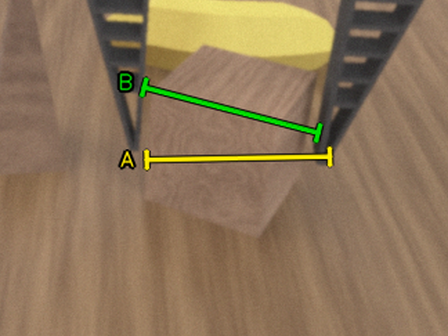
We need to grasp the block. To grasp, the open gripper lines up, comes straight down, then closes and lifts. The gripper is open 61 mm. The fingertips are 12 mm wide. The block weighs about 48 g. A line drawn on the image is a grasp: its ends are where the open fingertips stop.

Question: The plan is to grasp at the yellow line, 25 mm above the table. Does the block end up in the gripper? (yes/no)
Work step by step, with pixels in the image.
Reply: Open fingertips: (146, 159) and (329, 156)
Way in: clear.
The fingers overlap it by 18 mm from their tips.
They meet a corner or a slope.
That's too steep for friction to hold.
Answer: no
